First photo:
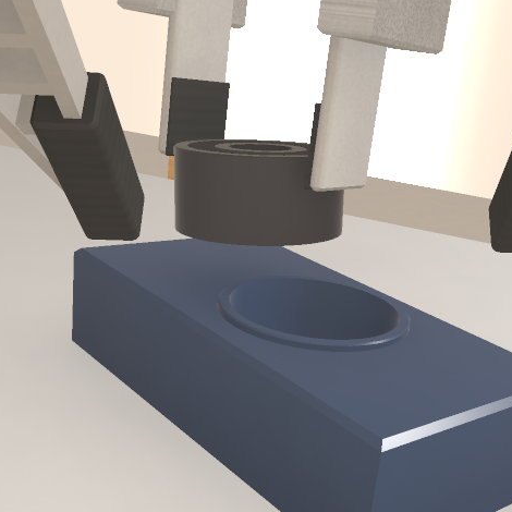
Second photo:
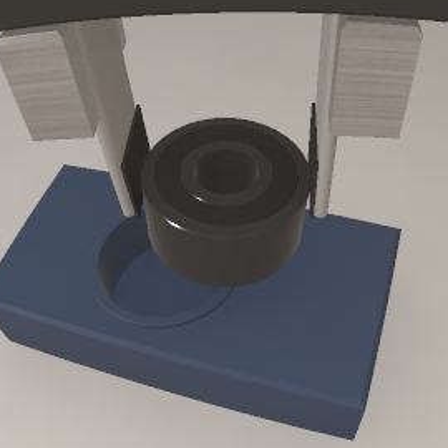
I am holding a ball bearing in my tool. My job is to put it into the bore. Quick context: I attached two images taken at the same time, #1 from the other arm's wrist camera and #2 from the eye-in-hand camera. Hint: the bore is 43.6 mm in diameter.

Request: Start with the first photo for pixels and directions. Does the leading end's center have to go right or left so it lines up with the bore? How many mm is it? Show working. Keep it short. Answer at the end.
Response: Leading end at [259, 228], bore at [314, 306]
Gap along the axis ≈ 15.5 mm
Pushed straight in, it lands at [253, 284]
Its miss has a component of 63.6 px left
Scale that way ≈ 3.85 px/mm
Offset = 63.6 / 3.85 = 16.5 mm
Answer: right, 16.5 mm
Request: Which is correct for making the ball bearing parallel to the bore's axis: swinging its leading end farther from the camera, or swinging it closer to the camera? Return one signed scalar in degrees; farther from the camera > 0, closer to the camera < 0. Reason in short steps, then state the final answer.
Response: If it were straight, the ball bearing would be seen about 75° from end-on
It's seen about 79° from end-on
Its tail end leans 79 - 75 = 4° farther from the camera, so its leading end points closer to the camera
Answer: 4
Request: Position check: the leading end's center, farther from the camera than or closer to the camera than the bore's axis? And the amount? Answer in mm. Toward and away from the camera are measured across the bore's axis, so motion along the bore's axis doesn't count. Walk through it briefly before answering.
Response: The first photo: leading end at [259, 228], bore at [314, 306]
The second photo: leading end at [224, 223], bore at [164, 255]
Let g be the gap along the axis, d the offset away from the first photo's camera, and s the offset to the right in the first photo
s ≈ -16.5 mm
In the first photo it looks 18.2 mm out along the axis: 0.94 g + 0.33 d + 0.01 s = 18.2
In the second photo it looks 4.0 mm out along the axis: 0.62 g - 0.76 d - 0.19 s = 4.0
Solving: g = 15.5 mm, d = 11.5 mm
Answer: farther, 11.5 mm
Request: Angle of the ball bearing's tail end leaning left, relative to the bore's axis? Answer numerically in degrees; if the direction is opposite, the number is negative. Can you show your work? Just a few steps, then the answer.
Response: Leading end at [259, 228]
20 mm back along its center line: [260, 150]
If it were straight, that would be at [267, 151]
The difference has a component of 6.7 px left
At about 3.98 px/mm, that's 6.7 / 3.98 = 1.7 mm
Its tail end leans asin(1.7 / 20) = 5° that way, so its leading end points right
Answer: 5
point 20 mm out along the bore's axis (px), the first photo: [324, 230]
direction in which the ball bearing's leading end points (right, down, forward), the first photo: [-0.04, 0.96, 0.29]
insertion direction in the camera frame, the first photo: [-0.13, 0.93, 0.34]
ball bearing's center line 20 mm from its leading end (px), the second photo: [226, 172]
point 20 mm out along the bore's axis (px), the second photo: [152, 213]
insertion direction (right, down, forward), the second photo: [0.01, 0.56, 0.83]
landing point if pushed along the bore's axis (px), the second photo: [229, 255]
